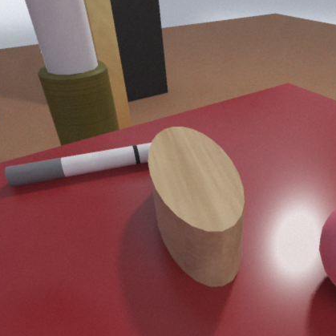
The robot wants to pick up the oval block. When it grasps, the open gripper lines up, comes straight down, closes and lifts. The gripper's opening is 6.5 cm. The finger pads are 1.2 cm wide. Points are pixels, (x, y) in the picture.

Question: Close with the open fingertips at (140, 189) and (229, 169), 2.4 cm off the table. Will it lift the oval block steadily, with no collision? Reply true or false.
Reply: true
